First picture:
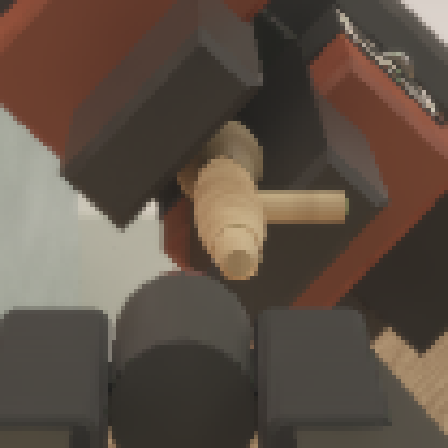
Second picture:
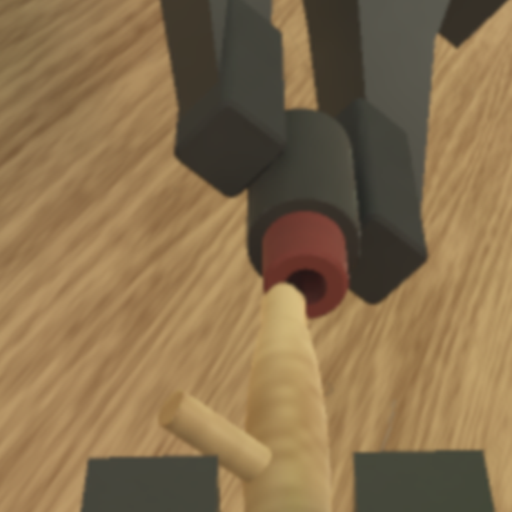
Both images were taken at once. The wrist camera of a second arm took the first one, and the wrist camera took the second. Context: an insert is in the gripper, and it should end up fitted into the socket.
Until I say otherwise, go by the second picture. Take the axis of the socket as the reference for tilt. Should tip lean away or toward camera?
away
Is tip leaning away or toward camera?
toward
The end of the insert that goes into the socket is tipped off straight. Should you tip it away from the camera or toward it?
away
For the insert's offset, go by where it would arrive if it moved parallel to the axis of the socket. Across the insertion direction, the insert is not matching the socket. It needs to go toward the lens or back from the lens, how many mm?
Back from the lens, 4.8 mm.
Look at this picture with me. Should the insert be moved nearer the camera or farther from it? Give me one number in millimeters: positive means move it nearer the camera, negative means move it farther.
-4.8 mm
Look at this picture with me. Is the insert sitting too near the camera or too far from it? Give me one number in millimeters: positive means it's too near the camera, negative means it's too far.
+4.8 mm
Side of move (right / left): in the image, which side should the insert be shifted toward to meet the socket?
Right
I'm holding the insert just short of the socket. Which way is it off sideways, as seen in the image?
Left.
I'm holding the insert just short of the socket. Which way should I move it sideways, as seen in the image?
Right.
